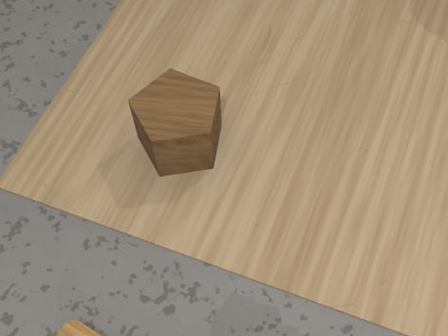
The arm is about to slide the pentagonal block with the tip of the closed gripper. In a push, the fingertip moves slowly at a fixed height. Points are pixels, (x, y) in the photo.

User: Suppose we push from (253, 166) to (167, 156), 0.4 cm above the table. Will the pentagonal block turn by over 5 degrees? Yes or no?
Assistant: Yes
